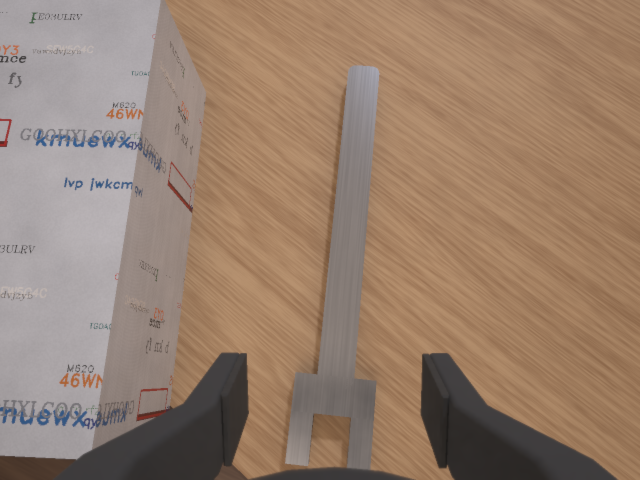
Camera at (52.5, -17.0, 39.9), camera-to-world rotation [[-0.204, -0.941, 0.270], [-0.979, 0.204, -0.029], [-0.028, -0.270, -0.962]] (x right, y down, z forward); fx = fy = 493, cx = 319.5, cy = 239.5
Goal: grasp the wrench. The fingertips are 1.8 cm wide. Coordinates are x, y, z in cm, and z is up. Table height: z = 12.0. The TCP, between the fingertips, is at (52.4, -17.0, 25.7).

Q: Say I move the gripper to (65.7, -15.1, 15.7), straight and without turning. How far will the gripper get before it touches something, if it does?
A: About 15.2 cm

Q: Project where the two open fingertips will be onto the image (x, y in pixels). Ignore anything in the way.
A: (205, 139) and (293, 138)

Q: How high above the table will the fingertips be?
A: 3.7 cm
